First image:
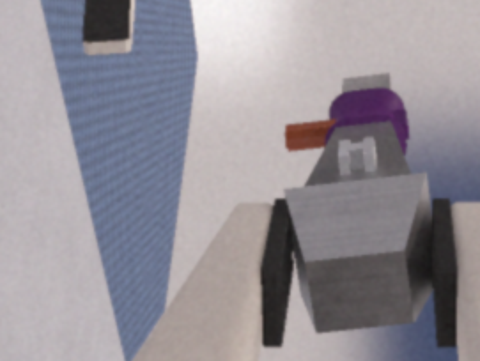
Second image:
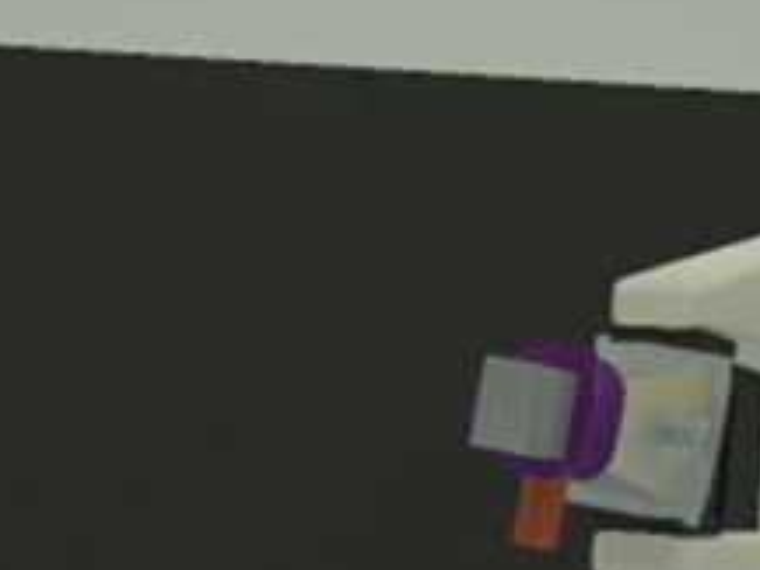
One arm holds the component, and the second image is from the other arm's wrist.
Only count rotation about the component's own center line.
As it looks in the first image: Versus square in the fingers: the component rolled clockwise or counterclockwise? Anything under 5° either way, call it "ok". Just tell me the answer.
counterclockwise
